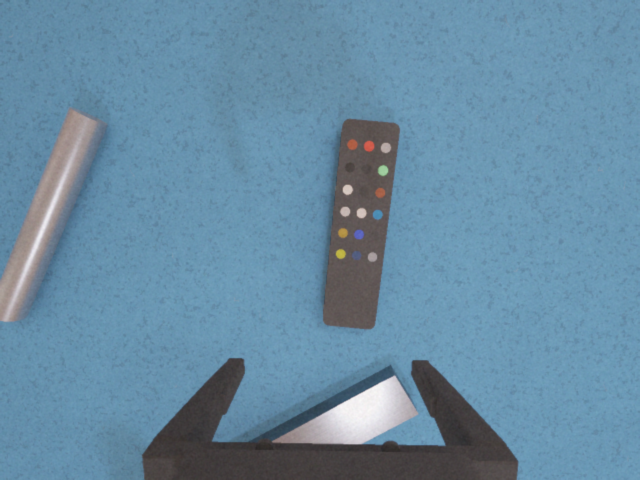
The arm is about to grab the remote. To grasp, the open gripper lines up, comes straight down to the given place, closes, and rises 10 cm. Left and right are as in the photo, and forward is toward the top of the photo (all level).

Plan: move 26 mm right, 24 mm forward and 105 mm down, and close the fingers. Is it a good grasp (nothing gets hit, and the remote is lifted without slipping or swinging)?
Yes.

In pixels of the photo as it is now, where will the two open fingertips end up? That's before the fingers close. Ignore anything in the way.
(311, 265) and (409, 265)

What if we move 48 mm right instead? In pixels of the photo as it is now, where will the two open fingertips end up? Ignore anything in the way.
(348, 367) and (517, 369)

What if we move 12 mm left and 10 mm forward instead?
(218, 345) and (385, 347)
